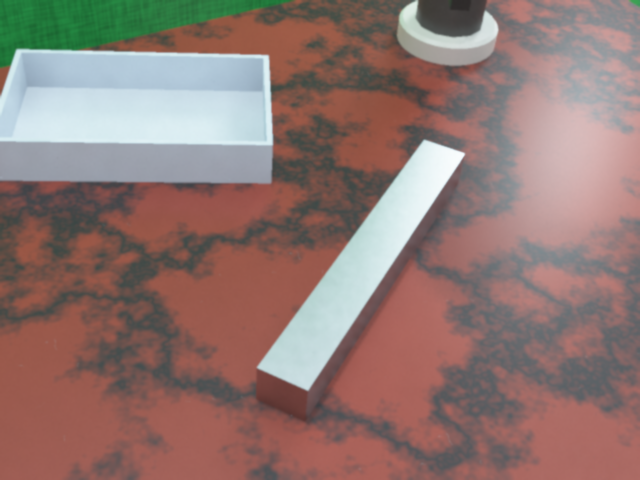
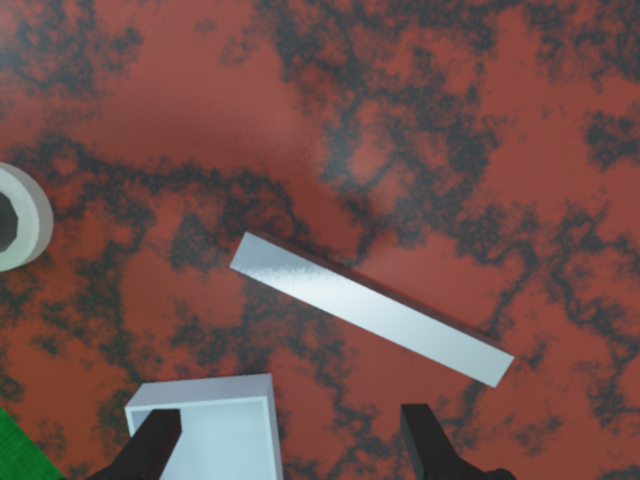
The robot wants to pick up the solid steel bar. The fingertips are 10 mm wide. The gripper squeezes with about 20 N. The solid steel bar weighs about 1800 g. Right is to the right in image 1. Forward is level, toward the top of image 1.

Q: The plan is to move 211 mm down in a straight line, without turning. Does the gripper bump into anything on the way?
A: Yes.
